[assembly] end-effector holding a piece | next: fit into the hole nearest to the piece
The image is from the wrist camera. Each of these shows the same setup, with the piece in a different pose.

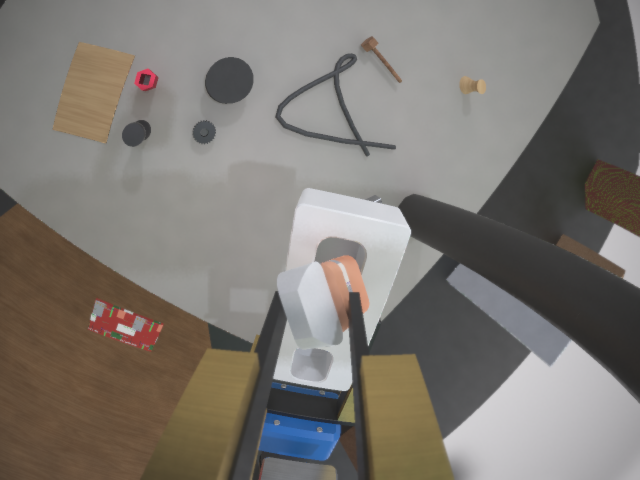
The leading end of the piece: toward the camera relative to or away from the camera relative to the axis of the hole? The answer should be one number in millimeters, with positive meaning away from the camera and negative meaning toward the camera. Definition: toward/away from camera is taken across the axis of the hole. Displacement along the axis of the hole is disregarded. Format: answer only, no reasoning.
+4.2
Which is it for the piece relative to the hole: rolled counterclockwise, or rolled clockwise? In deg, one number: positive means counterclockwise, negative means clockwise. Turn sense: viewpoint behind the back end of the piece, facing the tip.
+37
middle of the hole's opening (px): [337, 269]

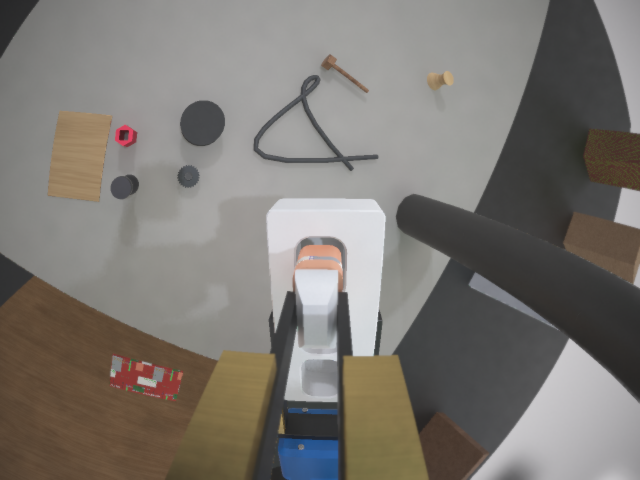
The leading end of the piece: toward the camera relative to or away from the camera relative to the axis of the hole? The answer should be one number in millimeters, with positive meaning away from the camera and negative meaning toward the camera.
0.0
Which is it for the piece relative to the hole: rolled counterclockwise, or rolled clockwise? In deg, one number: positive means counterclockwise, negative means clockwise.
0
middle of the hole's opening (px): [320, 270]

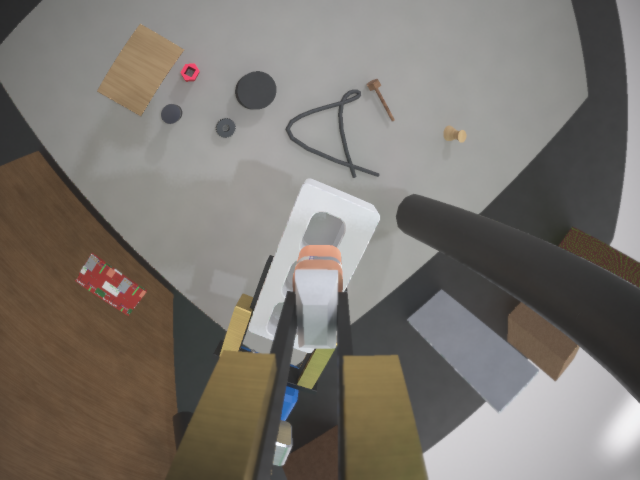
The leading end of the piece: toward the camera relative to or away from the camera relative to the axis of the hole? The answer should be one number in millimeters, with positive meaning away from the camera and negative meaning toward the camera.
-2.4
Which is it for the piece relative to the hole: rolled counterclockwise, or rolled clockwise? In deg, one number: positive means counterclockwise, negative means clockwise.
+23
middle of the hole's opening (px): [322, 237]

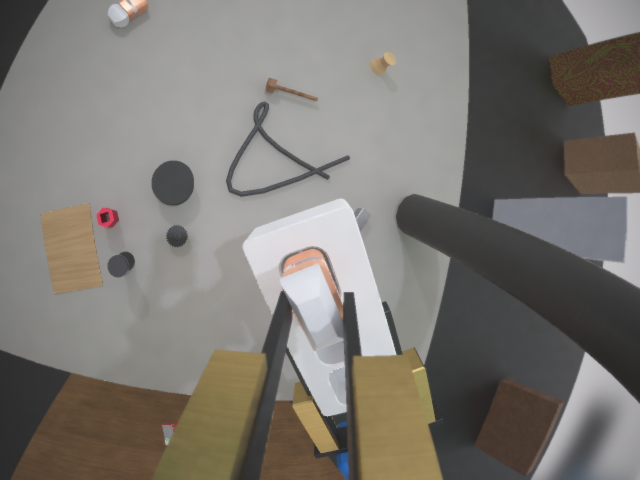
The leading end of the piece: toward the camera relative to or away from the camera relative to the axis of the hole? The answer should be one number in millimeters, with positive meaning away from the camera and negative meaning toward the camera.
-2.2
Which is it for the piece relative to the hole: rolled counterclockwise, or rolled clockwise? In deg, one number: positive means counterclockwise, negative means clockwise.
+3
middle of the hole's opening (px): [310, 281]

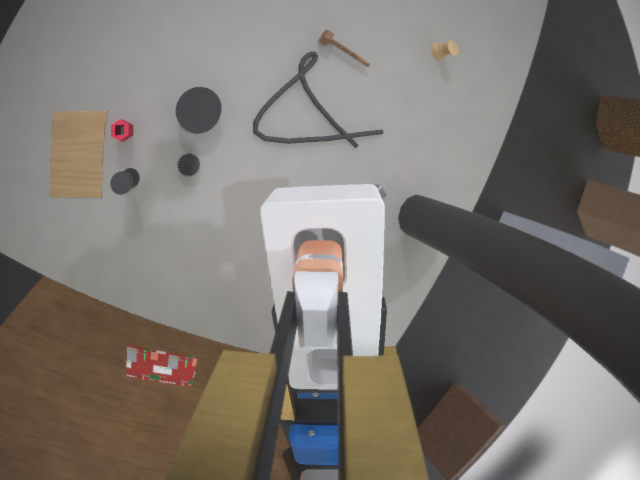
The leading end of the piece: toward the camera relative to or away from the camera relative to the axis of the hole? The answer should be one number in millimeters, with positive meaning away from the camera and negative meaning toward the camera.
+2.4
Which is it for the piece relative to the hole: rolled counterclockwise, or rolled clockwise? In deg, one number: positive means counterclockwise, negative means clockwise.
-3
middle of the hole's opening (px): [319, 261]
